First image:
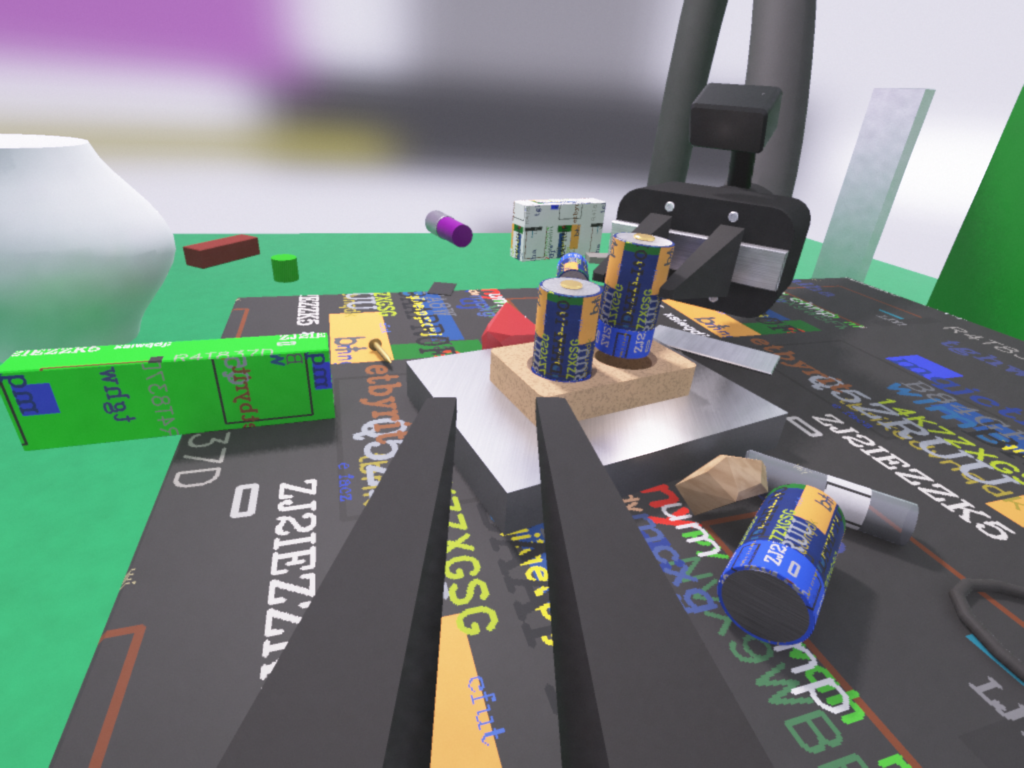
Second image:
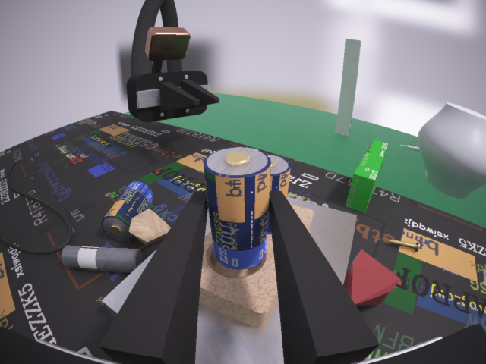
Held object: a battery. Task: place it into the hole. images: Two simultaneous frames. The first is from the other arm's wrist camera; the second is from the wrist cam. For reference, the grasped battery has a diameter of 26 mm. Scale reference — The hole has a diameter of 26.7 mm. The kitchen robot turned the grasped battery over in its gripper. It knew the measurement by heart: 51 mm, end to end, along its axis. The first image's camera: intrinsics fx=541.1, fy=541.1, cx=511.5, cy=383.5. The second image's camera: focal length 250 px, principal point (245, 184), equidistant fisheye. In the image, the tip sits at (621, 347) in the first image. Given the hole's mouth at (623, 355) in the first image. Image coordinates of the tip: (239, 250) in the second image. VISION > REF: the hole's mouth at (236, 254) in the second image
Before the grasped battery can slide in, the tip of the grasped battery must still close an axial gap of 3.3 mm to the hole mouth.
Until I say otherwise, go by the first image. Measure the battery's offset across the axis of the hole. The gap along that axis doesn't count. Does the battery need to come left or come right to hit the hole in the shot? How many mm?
Right, 2 mm
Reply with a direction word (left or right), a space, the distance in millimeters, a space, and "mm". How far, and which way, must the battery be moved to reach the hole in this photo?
right 2 mm
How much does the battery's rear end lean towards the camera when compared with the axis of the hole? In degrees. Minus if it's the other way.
-1
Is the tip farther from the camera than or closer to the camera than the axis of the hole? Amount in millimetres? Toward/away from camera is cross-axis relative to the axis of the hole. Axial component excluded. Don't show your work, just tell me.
1 mm farther
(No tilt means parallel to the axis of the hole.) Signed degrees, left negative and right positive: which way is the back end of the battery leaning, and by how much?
+2°
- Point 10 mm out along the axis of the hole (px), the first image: (627, 335)
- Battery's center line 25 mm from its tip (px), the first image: (632, 295)
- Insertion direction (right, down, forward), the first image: [-0.06, 0.88, 0.46]
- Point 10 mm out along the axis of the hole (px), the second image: (235, 240)
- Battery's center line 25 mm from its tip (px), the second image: (238, 211)
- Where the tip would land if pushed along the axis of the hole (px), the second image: (239, 254)
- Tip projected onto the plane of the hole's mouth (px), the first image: (619, 354)
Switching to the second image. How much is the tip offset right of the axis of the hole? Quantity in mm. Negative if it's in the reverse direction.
2
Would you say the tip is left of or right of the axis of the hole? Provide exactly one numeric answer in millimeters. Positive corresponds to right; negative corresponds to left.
2
